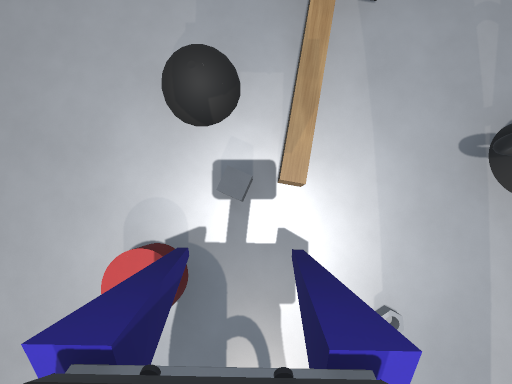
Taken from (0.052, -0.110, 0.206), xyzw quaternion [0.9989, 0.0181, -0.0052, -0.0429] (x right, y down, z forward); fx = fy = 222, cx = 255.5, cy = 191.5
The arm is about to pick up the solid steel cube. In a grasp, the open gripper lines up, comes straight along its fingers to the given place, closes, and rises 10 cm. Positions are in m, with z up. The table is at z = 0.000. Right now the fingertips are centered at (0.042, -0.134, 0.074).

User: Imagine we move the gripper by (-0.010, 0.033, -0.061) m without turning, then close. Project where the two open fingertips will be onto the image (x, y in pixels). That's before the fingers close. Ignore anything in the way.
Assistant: (201, 199) and (270, 200)

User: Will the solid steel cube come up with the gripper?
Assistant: No
